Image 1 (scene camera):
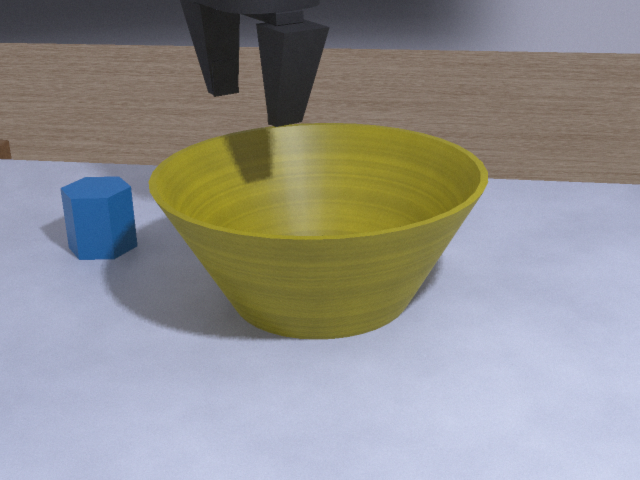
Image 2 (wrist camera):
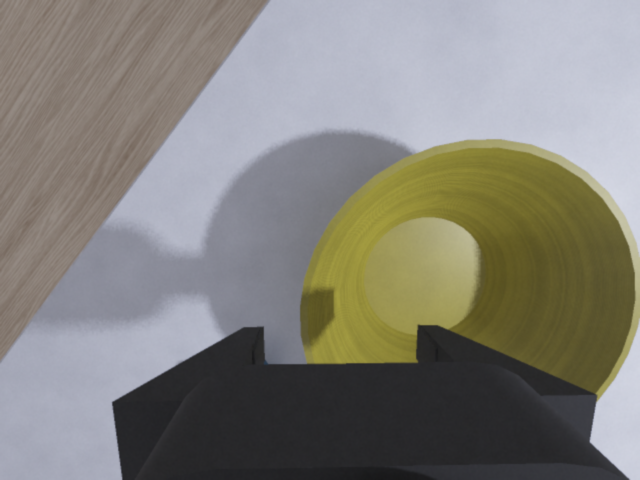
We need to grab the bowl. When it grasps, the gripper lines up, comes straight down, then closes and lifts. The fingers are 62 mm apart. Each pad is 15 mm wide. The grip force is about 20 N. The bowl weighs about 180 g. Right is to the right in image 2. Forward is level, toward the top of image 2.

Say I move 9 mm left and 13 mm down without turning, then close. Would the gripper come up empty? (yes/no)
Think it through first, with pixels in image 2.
Open fingertips: (249, 328) and (387, 326)
Their height above the table: 70 mm
Way in: clear.
Between the pads: nothing. They close 4 mm short of it.
Answer: yes

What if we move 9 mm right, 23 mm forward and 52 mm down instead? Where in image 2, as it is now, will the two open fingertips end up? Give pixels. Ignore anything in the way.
(294, 257) and (405, 256)

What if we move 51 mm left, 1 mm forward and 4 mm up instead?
(131, 347) and (290, 345)
